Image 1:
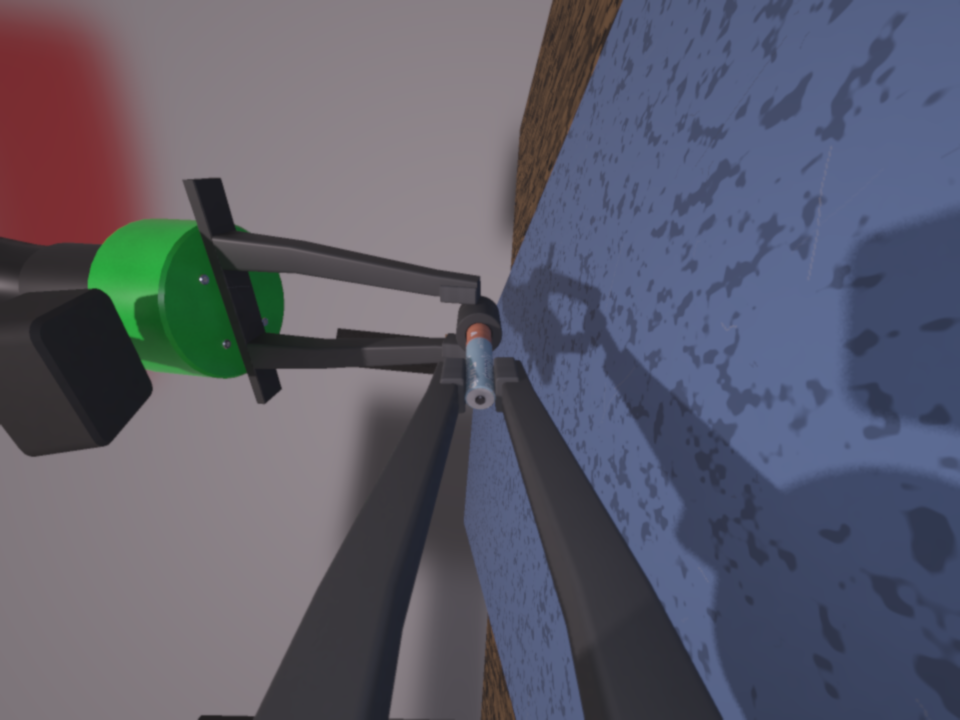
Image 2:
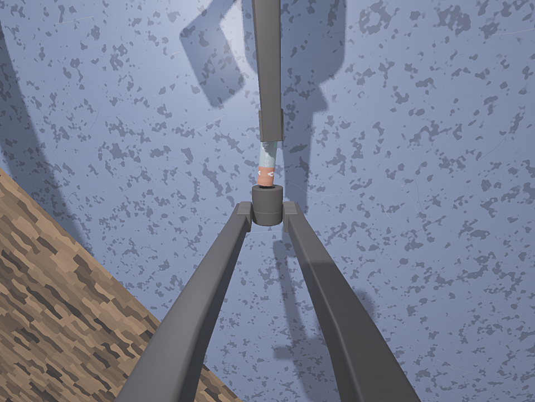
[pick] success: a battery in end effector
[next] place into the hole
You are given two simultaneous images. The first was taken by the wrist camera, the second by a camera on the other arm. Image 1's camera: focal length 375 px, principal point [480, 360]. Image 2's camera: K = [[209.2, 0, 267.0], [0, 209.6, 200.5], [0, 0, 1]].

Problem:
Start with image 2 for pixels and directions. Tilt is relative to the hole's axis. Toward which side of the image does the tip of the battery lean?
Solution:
Left
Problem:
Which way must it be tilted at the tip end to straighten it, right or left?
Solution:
right
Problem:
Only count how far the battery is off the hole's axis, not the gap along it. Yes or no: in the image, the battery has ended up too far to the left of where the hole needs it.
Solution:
Yes
